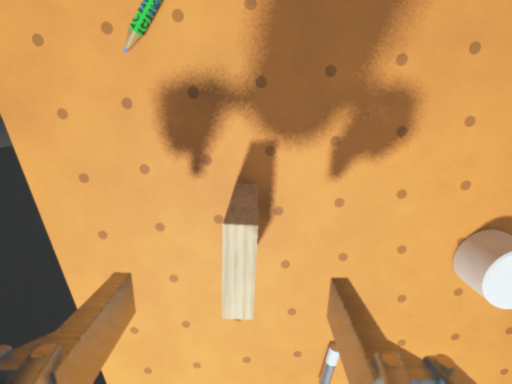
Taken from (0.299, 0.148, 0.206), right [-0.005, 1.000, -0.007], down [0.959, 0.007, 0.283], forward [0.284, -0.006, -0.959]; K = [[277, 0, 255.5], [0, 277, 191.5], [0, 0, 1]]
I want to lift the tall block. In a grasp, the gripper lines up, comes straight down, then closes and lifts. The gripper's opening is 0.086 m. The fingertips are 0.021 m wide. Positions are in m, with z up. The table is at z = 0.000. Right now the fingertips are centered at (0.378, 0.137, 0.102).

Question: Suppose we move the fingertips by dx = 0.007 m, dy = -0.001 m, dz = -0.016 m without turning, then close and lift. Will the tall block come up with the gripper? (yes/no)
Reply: no

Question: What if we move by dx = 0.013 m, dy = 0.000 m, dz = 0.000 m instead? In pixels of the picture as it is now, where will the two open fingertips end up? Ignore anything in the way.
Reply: (137, 318) and (326, 322)

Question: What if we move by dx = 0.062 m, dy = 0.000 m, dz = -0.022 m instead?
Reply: (162, 359) and (310, 363)
